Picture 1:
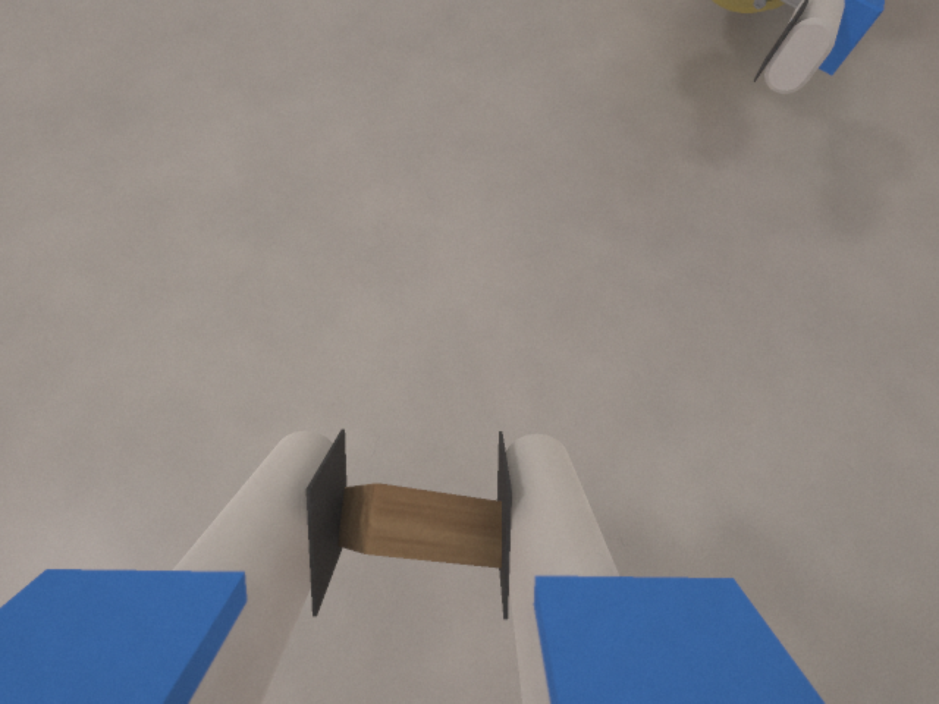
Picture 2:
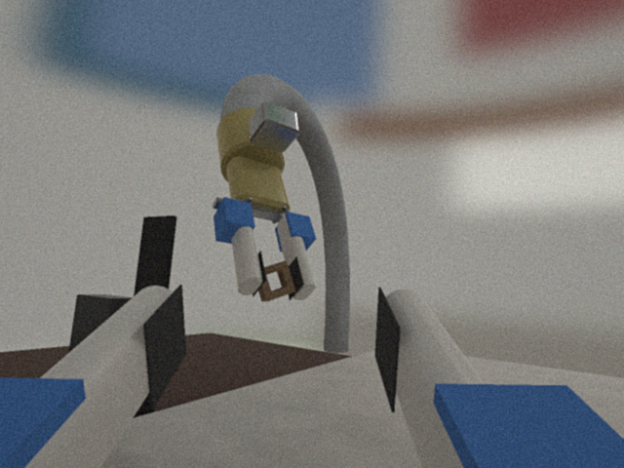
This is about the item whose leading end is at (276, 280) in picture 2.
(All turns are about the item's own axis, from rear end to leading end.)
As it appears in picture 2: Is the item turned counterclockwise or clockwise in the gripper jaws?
counterclockwise
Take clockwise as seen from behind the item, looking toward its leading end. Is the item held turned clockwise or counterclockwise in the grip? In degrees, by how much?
clockwise, 23.4°
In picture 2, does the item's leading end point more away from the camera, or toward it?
toward
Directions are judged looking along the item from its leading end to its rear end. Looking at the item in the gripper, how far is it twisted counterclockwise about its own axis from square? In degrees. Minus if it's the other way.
+23.4
